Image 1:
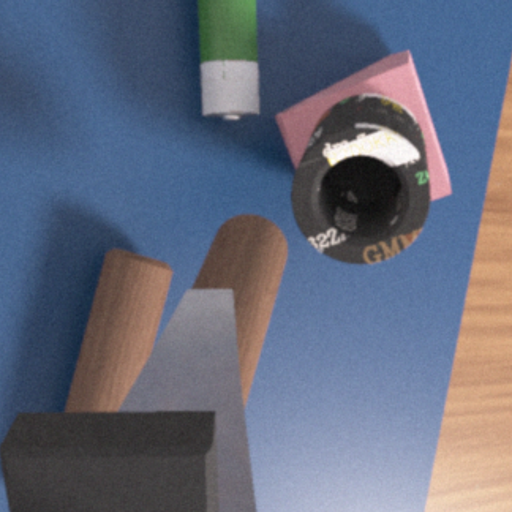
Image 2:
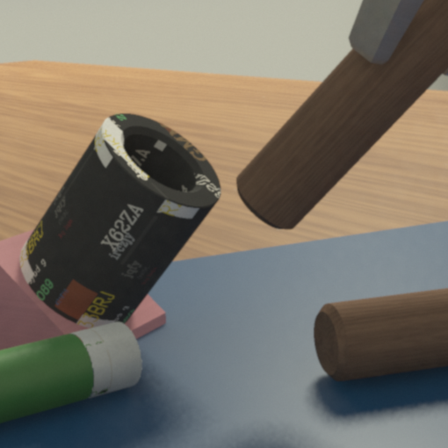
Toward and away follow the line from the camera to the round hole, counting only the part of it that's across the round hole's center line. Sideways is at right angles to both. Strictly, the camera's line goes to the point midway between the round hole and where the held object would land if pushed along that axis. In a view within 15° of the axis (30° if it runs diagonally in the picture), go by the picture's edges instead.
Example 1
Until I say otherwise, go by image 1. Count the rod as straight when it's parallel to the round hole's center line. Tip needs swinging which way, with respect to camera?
Away from the camera.
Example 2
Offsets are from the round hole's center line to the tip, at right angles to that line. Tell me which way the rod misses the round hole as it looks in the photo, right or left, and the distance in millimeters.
Left, 25.9 millimeters
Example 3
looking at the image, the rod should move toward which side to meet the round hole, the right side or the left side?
the right side
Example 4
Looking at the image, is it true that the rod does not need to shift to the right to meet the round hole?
No
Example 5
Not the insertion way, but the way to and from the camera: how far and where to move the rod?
19.5 mm closer to the camera
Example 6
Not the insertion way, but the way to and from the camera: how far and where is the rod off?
19.5 mm too far from the camera
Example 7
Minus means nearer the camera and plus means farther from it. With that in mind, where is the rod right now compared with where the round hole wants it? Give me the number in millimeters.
+19.5 mm
